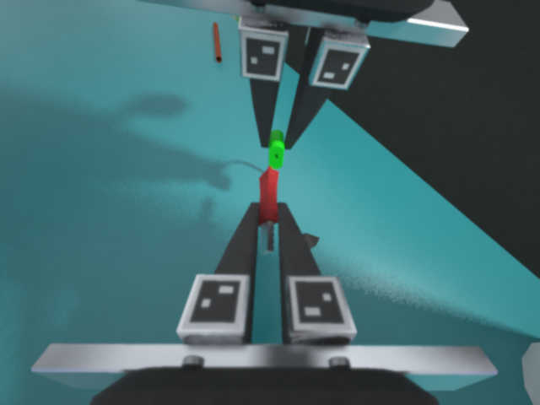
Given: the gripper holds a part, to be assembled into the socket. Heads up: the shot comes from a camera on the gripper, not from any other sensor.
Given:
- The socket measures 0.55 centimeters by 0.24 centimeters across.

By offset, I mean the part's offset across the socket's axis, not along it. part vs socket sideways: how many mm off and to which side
5 mm, left
